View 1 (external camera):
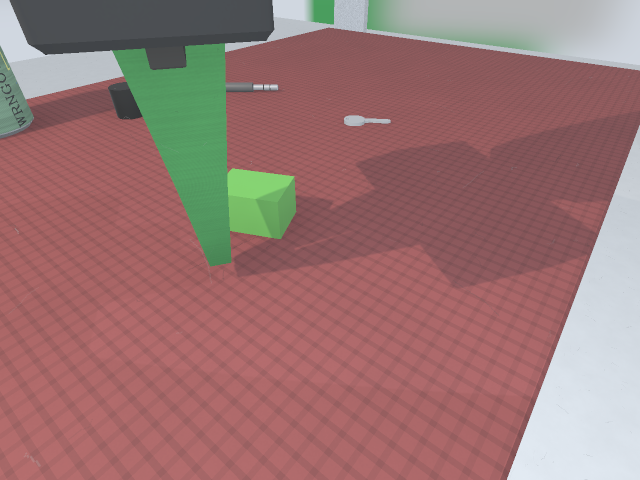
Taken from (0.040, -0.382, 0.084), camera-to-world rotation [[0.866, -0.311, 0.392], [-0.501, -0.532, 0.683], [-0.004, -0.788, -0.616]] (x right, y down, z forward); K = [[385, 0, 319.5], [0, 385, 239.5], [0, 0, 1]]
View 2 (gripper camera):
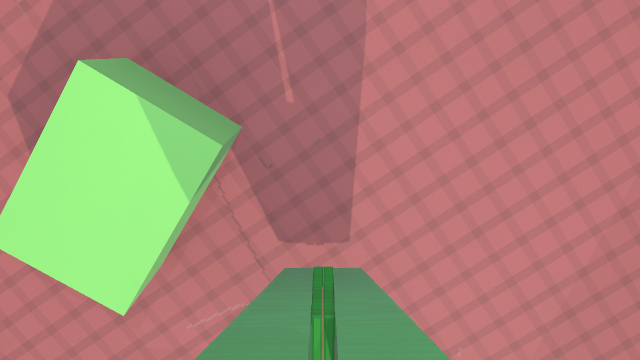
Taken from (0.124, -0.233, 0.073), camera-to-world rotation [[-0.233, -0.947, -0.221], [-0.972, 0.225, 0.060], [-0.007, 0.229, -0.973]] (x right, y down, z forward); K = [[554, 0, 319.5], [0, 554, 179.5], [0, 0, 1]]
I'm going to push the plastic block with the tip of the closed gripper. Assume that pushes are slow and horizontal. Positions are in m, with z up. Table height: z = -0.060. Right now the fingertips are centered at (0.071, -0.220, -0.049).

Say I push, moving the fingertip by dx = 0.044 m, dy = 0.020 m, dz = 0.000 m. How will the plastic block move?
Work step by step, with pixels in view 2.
The push goes from (323, 286) to (188, 123).
In view 2, it goes mostly up.
The center of mass is at (125, 179).
The push's line passes right of the center of mass.
Pushing up, right of the center of mass, turns it counterclockwise.
Answer: It slides, and turns counterclockwise by about 45° (seen from above).

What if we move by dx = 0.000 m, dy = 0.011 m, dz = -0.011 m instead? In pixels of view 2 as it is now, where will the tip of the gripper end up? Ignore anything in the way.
(283, 277)

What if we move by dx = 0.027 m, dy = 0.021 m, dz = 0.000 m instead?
(204, 199)

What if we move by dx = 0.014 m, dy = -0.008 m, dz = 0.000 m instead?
(344, 225)
